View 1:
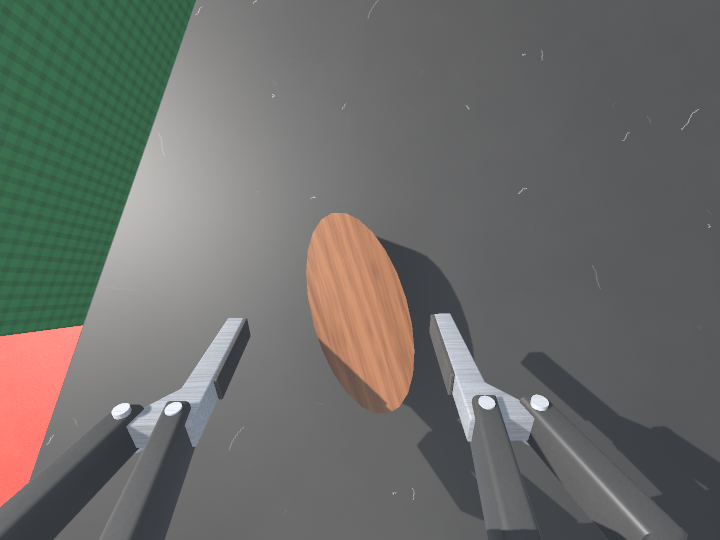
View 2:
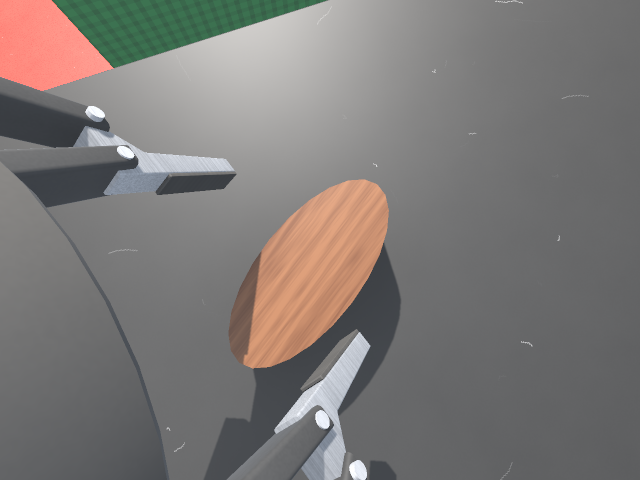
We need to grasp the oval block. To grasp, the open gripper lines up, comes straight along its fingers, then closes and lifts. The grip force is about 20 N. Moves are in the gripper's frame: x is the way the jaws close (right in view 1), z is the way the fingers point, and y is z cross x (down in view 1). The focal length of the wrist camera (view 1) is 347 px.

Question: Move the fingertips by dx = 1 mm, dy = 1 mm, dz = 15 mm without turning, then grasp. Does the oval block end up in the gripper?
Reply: No

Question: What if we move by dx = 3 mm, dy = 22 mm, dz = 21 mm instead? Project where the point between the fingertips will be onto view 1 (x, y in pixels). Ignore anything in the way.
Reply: (348, 335)

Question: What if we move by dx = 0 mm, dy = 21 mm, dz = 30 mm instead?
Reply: (344, 323)

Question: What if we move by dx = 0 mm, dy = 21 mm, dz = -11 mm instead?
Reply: (340, 381)

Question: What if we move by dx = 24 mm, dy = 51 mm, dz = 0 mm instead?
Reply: (393, 409)
